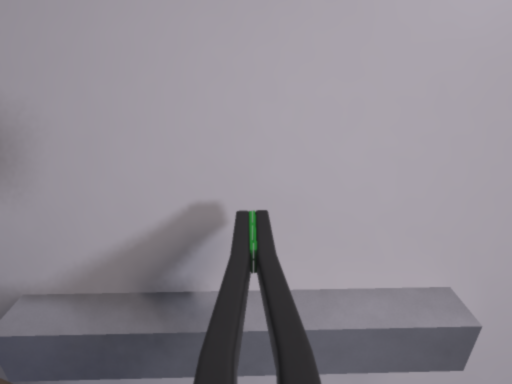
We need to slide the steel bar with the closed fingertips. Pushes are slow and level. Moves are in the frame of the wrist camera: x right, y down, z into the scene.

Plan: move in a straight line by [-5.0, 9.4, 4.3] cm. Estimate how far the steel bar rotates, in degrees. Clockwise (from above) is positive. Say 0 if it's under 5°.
-18
